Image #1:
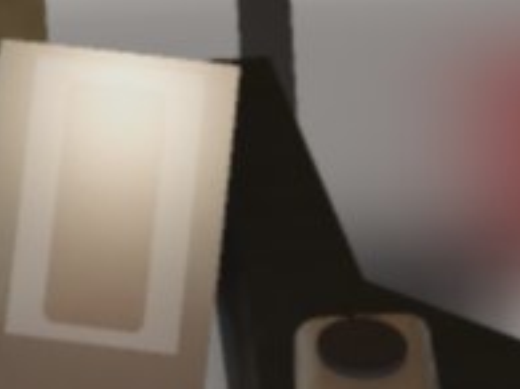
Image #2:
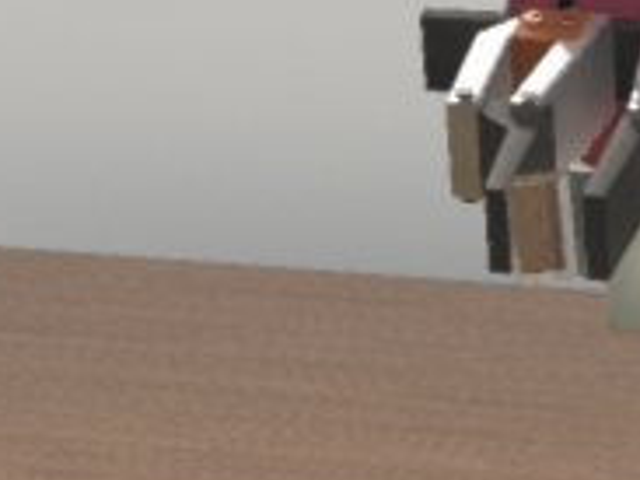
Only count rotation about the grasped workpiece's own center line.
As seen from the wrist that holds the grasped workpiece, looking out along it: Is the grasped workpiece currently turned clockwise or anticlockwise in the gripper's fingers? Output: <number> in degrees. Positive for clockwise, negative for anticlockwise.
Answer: 10
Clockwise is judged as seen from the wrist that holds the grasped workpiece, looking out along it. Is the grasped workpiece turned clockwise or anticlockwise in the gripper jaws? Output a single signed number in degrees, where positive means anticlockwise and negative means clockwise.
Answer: -10
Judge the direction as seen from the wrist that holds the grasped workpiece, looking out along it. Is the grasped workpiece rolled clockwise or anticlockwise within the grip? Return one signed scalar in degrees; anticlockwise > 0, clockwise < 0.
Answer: -10
